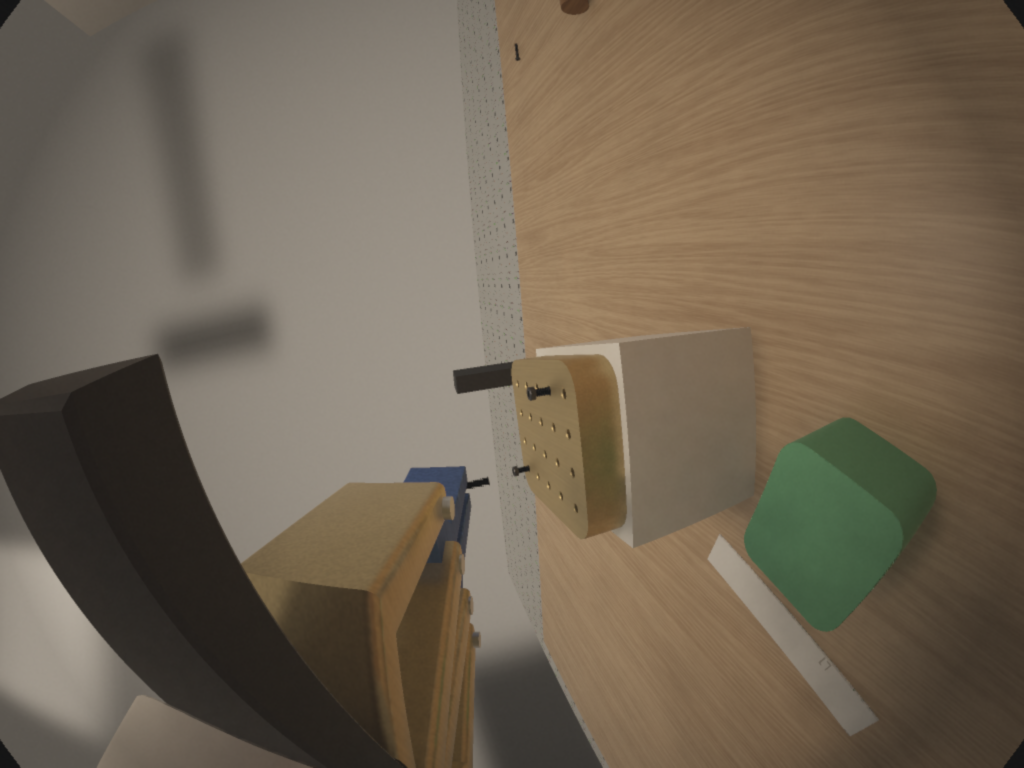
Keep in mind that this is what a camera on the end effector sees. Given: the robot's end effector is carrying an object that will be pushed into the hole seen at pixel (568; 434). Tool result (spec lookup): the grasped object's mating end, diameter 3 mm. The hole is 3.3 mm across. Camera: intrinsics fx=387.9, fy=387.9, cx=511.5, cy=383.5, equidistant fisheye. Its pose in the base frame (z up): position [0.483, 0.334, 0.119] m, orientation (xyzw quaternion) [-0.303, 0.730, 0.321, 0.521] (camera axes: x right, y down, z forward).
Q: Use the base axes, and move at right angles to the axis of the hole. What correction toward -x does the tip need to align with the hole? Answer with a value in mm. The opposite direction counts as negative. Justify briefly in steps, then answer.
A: Move toward the bottom of the picture ≈ -9.0 mm, along [-0.91, 0.41, 0.00]
Move away from the viewer ≈ -3.4 mm, along [0.41, 0.91, 0.00]
x: -9.0 × -0.91 + -3.4 × 0.41 = 6.8 mm
Final answer: -6.8

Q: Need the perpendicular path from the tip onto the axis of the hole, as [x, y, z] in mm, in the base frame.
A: [6.8, -6.8, 0.0]

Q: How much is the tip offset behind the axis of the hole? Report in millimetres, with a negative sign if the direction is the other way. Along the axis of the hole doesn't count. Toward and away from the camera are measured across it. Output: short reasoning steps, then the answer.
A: Tip at [489, 480], hole at [568, 434]
Gap along the axis ≈ 26.8 mm
Pushed straight in, it lands at [570, 462]
Its miss has a component of 3.8 px away from the viewer
Scale that way ≈ 1.13 px/mm
Offset = 3.8 / 1.13 = 3.4 mm
Final answer: 3.4

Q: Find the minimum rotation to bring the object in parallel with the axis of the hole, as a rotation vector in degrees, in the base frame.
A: [5, 0, 0]

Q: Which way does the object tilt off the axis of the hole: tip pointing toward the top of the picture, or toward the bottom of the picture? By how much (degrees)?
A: 2 degrees up
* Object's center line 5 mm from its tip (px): [472, 484]
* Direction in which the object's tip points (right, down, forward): [0.96, -0.20, 0.18]
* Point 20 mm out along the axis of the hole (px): [506, 446]
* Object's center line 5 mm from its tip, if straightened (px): [472, 484]
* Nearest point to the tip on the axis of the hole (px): [484, 451]
